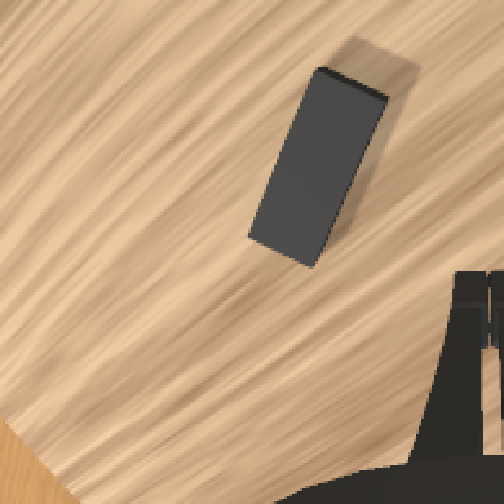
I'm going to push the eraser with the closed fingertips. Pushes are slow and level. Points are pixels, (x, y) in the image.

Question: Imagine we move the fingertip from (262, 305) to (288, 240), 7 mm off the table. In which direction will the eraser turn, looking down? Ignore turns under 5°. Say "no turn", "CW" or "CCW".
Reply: no turn
